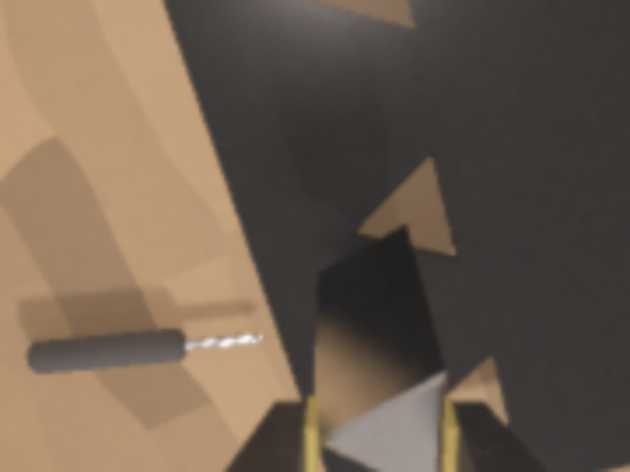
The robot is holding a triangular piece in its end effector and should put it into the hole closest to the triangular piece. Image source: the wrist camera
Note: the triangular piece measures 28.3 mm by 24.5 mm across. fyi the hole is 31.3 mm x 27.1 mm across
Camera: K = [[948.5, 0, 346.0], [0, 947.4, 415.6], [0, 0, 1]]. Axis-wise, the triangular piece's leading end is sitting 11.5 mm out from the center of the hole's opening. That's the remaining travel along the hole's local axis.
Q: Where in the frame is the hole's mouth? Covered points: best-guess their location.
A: [413, 217]

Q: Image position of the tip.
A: [375, 270]

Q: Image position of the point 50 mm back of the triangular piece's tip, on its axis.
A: [385, 339]

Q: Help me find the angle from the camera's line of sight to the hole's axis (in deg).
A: 16°

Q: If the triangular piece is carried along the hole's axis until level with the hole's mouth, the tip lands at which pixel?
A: [374, 258]

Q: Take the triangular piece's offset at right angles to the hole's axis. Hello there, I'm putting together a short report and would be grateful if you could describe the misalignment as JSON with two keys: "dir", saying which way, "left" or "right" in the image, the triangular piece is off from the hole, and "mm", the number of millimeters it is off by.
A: {"dir": "left", "mm": 13.6}

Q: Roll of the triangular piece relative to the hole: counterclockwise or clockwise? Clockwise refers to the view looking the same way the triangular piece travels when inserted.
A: clockwise

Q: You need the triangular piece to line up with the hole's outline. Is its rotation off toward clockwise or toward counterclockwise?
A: It's off toward clockwise.

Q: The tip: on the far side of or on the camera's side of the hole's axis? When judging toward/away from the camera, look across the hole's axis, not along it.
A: far side

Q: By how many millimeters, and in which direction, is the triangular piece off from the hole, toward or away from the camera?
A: 9.1 mm away from the camera
